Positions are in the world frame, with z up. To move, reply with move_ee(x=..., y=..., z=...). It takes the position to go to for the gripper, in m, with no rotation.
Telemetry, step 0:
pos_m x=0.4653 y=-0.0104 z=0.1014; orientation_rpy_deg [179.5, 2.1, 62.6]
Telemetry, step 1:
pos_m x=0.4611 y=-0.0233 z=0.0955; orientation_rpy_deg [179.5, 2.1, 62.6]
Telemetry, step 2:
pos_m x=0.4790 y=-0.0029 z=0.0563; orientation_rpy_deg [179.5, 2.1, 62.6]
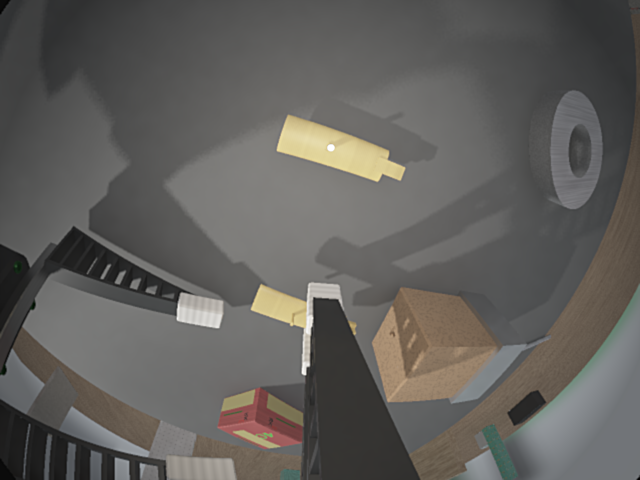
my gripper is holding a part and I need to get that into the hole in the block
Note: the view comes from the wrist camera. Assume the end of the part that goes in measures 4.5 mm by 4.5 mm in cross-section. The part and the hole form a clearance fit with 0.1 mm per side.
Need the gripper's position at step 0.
x=0.4653 y=-0.0104 z=0.1014

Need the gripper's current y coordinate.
-0.0029

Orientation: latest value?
[179.5, 2.1, 62.6]
